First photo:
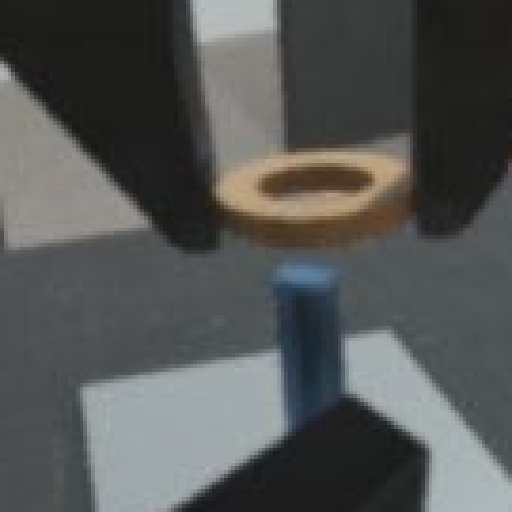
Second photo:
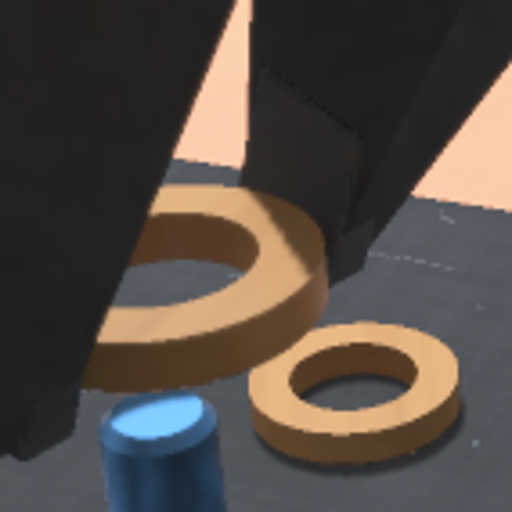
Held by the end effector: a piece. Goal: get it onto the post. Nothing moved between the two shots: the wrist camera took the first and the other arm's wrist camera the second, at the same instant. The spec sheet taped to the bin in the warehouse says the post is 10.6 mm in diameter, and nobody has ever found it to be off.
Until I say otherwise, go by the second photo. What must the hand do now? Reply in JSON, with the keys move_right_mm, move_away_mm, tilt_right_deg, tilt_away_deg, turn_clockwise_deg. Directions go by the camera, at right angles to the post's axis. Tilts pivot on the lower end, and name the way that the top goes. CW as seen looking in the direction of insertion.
{"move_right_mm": -1.7, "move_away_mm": -1.5, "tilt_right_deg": 0, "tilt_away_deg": 0, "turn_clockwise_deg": 0}
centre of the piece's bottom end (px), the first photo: (316, 212)
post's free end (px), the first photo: (305, 271)
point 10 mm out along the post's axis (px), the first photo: (301, 210)
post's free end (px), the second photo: (156, 412)
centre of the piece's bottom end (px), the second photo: (163, 308)
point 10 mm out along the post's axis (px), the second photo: (144, 312)
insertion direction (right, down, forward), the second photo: [0.07, 0.94, 0.34]
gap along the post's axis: 9.4 mm
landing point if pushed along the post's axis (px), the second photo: (174, 401)
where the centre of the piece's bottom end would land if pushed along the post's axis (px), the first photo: (320, 270)
